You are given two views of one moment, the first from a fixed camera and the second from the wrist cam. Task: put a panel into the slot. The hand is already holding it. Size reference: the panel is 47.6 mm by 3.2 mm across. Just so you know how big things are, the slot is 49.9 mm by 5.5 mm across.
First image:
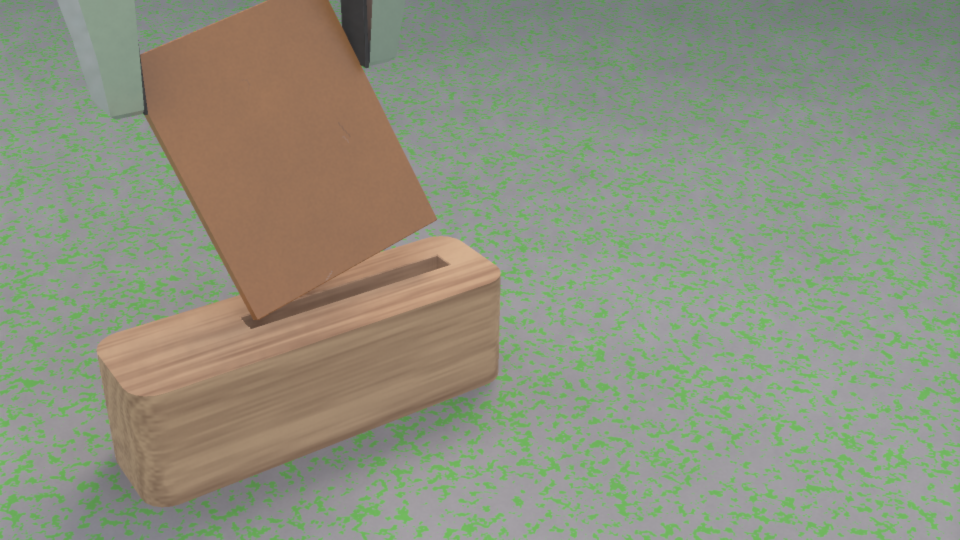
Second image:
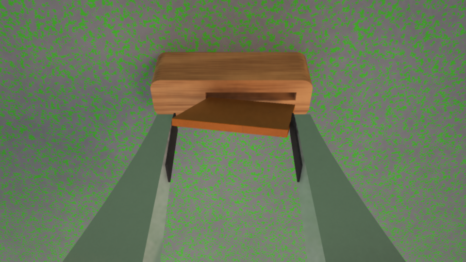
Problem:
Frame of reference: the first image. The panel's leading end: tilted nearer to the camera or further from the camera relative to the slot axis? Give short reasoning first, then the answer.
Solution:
If it were straight, the panel would be seen about 61° from end-on
It's seen about 84° from end-on
Its rear end leans 84 - 61 = 23° further from the camera, so its leading end points nearer to the camera
Answer: Nearer

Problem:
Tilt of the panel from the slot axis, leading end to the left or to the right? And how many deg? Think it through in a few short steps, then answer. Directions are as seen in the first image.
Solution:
Leading end at [348, 268]
50 mm back along its center line: [241, 60]
If it were straight, that would be at [338, 49]
The difference has a component of 100.4 px to the left
At about 4.91 px/mm, that's 100.4 / 4.91 = 20.4 mm
Its rear end leans asin(20.4 / 50) = 24° that way, so its leading end points to the right
Answer: 24° right

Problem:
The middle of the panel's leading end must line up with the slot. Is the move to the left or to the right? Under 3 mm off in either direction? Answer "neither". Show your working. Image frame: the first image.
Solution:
Leading end at [348, 268], slot at [349, 289]
Gap along the axis ≈ 5.6 mm
Pushed straight in, it lands at [349, 290]
Its miss has a component of 0.5 px to the right
Scale that way ≈ 4.53 px/mm
Offset = 0.5 / 4.53 = 0.1 mm
Answer: neither
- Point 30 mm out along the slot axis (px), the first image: [343, 165]
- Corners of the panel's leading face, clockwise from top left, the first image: [253, 320], [431, 221], [437, 219], [258, 320]
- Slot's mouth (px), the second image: [250, 96]
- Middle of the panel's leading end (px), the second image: [250, 103]
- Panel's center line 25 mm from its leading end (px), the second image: [242, 112]
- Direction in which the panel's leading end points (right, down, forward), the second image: [0.20, -0.23, 0.95]
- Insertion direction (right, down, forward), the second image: [0.00, -0.70, 0.72]
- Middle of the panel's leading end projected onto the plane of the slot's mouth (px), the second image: [250, 97]
